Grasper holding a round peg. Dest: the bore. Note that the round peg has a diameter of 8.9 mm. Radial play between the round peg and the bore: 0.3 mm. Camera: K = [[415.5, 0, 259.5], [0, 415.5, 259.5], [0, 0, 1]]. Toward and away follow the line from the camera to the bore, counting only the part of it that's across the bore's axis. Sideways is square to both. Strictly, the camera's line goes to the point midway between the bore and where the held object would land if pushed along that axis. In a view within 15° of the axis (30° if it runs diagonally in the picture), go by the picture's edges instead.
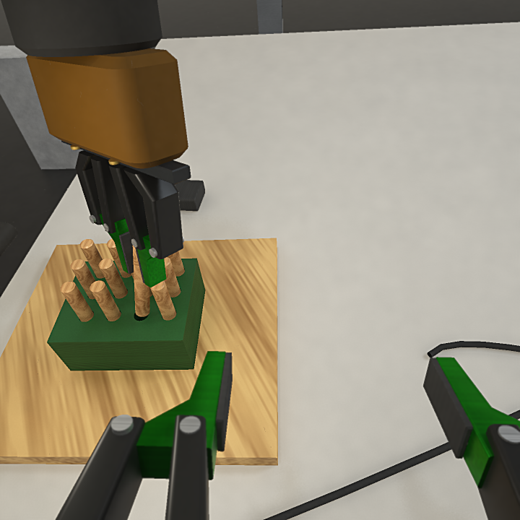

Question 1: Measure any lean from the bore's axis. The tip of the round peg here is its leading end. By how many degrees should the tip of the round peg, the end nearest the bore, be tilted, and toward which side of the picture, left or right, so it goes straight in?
14° to the right
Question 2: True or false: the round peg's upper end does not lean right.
false
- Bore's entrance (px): (141, 314)
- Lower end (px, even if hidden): (142, 312)
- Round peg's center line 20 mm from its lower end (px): (142, 290)
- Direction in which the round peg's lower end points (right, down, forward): [-0.18, 0.72, 0.68]
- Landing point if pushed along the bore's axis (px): (144, 315)
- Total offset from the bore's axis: 2.5 mm
